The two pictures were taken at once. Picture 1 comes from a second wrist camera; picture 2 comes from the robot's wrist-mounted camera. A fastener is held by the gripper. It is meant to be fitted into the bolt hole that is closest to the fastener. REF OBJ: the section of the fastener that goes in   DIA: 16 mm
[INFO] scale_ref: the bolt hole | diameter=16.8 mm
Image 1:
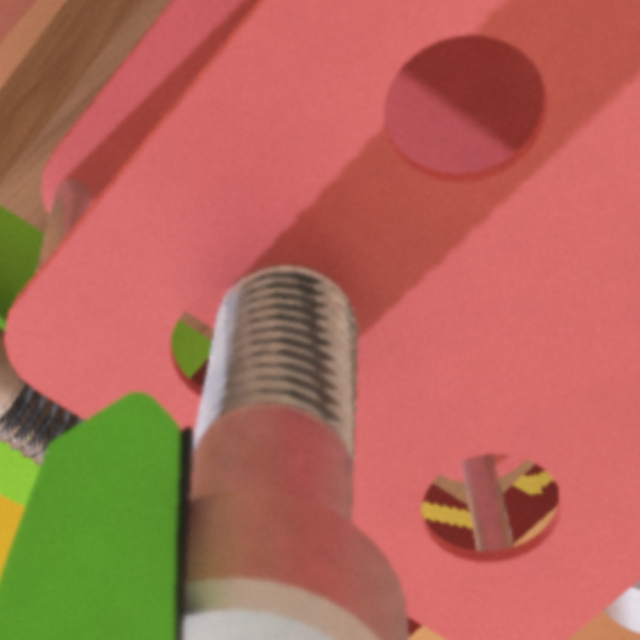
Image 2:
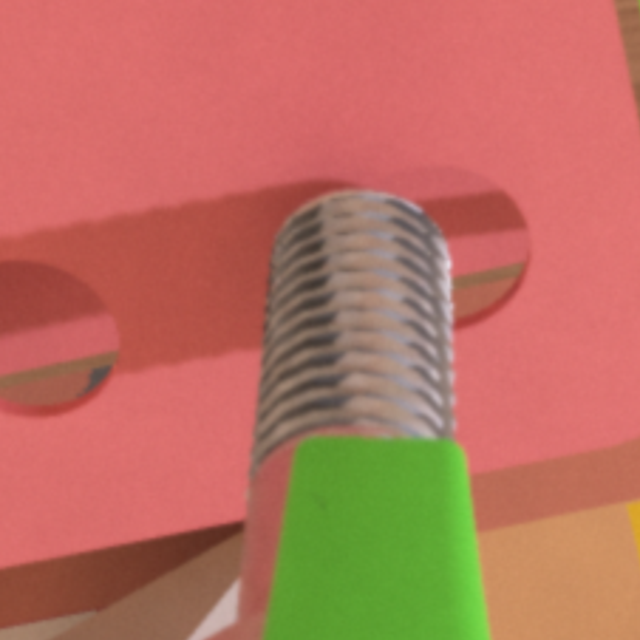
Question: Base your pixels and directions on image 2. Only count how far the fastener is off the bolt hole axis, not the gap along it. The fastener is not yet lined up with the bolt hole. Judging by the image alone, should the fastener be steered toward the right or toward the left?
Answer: Toward the right
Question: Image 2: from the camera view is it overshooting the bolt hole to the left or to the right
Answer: to the left
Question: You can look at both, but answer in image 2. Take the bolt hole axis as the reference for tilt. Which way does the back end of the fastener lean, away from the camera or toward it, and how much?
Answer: Away from the camera, 7 degrees.
